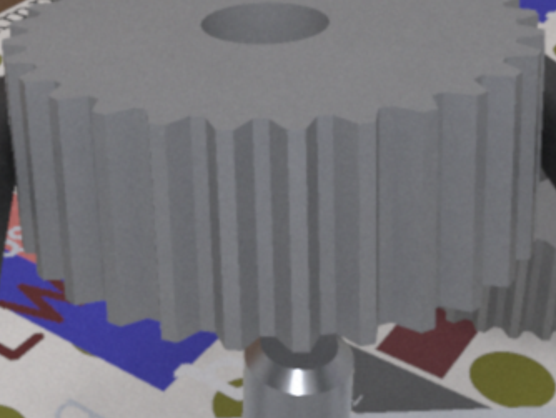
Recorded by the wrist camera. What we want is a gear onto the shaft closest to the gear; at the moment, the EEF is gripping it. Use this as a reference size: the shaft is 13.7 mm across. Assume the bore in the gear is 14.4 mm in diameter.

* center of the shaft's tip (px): x=299, y=343
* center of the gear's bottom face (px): x=270, y=205
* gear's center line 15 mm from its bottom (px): x=266, y=88
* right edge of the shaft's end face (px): x=338, y=346
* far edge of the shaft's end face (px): x=299, y=318
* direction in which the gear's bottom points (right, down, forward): [0.07, 0.95, 0.30]
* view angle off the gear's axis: 62.5 degrees
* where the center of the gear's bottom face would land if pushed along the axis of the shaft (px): x=266, y=342
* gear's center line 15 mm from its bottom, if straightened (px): x=273, y=94
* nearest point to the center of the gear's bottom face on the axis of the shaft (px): x=304, y=206
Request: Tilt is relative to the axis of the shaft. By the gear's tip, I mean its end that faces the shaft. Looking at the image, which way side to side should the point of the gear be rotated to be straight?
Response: Left
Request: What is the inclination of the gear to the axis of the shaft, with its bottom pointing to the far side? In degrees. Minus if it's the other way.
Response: -6.6
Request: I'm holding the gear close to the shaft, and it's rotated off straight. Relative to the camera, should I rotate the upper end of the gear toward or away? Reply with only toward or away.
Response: toward
